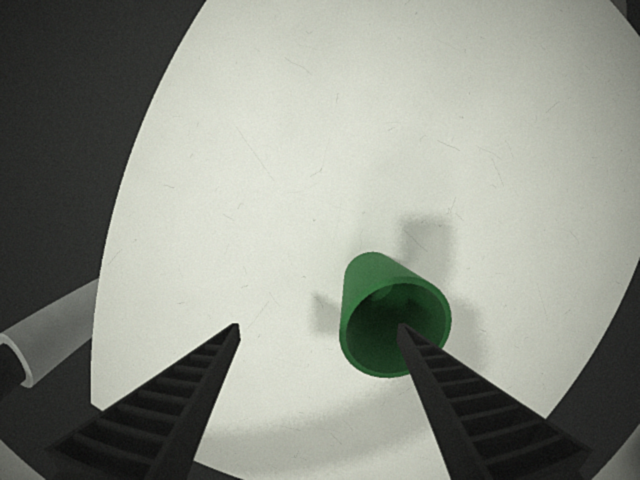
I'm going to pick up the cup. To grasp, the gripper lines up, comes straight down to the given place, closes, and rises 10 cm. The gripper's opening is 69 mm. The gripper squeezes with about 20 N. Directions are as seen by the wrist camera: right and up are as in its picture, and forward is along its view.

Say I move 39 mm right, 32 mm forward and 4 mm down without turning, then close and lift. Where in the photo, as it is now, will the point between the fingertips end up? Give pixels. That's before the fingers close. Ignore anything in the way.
[391, 320]

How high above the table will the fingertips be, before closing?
78 mm

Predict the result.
It's held firmly, and lifts cleanly.
